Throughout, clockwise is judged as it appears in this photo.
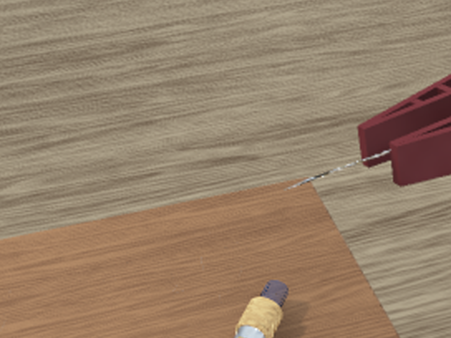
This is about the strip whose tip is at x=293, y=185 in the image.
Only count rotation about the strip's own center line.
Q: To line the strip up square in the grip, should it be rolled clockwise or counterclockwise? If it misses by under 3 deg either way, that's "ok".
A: Clockwise
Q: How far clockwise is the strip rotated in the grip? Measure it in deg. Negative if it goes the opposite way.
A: -30
